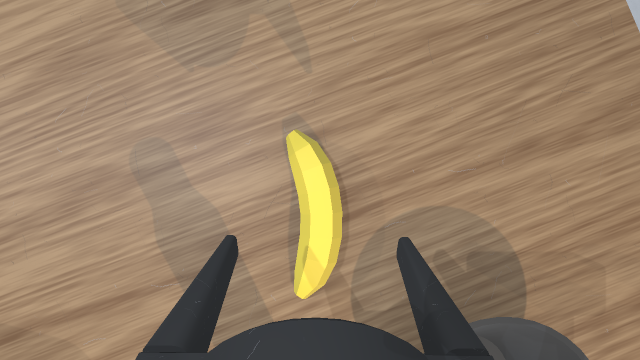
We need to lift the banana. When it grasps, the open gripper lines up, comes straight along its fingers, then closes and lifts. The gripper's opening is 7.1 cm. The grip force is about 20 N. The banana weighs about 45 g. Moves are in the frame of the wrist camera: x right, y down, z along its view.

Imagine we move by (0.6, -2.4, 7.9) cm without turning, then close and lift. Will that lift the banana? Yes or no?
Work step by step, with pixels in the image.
Open fingertips: (277, 187) and (377, 188)
Their height above the table: 0.7 cm
Way in: clear.
The fingers overlap it by 2.4 cm from their tips.
Width at the pads: 2.9 cm
Once gripped, the pads press on it about 5° from head-on.
Weight: about 45 g
Center of mass: (315, 213)
The pads can hold that.
Answer: Yes

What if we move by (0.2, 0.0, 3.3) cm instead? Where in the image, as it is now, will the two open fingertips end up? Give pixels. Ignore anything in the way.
(257, 232) and (385, 233)

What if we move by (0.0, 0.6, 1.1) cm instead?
(243, 253) and (391, 254)

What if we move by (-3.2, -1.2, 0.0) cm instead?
(165, 218) and (325, 220)

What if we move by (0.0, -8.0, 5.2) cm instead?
(260, 97) and (375, 98)

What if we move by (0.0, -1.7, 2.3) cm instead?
(249, 203) and (386, 204)

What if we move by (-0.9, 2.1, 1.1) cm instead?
(224, 283) and (373, 285)

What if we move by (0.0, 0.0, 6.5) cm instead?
(264, 223) and (372, 225)
